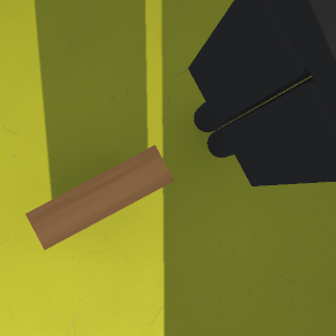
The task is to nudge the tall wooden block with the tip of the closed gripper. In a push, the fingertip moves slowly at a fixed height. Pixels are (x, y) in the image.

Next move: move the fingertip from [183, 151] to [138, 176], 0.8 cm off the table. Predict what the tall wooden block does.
It slides along with almost no turn.

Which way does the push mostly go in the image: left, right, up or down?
left
